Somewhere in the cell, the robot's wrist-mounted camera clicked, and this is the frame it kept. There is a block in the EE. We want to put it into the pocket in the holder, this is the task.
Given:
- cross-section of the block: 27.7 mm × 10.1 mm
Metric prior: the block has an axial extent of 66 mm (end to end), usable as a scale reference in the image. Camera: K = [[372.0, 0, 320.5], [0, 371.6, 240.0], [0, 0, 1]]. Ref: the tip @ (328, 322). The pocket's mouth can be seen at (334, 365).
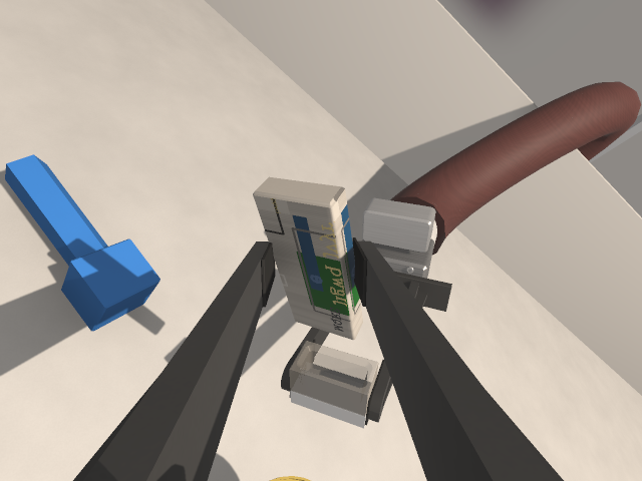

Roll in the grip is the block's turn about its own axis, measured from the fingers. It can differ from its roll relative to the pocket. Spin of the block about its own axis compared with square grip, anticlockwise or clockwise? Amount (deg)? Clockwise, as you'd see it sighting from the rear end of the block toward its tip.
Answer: clockwise, 27.3 deg
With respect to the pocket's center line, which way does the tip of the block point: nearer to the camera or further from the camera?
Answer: further
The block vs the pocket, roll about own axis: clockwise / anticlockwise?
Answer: clockwise
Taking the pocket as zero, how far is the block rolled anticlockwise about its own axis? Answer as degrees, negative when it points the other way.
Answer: -5.6
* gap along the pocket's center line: 28.9 mm
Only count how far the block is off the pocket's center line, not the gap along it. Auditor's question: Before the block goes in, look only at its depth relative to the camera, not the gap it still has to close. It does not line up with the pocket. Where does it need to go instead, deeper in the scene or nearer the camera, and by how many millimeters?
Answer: Deeper in the scene, 3.1 mm
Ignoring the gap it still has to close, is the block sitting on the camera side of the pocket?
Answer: Yes
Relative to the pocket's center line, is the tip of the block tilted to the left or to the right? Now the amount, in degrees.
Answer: right, 9.0 deg
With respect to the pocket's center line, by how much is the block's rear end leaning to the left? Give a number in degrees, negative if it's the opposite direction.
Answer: 9.0
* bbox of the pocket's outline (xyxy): [299, 347, 369, 385]
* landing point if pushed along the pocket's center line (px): (327, 370)
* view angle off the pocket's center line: 41.4 deg
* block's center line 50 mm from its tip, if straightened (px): (331, 214)
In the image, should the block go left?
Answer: No
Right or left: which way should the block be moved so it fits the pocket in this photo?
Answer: right
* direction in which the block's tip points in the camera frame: [0.16, 0.74, 0.65]
